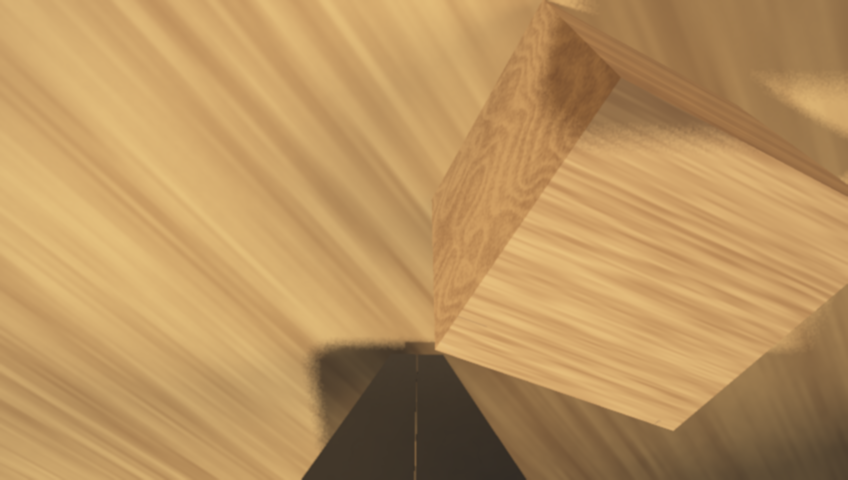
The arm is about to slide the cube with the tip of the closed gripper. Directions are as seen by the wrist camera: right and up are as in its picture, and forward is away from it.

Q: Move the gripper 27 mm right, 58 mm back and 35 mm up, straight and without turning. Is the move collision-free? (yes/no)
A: no

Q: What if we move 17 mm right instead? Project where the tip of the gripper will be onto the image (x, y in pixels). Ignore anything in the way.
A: (486, 371)

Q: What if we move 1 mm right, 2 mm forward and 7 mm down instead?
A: (421, 397)
